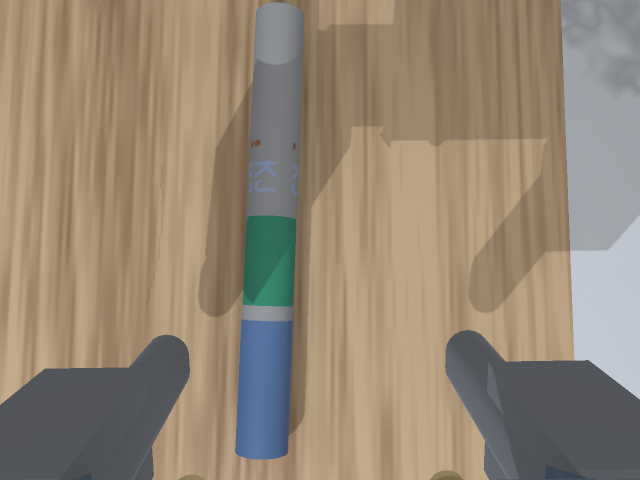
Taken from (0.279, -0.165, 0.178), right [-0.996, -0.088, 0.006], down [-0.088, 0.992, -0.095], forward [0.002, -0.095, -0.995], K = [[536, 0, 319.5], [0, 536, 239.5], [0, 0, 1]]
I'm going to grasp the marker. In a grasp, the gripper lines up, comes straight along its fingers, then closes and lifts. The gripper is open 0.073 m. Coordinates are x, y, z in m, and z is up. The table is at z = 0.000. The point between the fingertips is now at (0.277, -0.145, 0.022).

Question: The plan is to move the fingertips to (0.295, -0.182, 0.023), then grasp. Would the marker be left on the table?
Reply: Yes

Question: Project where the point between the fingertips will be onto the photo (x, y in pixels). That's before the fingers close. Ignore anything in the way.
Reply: (269, 228)

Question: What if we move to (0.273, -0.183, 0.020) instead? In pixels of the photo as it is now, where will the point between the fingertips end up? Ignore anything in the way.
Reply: (344, 230)

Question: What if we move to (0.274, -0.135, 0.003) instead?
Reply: (324, 386)
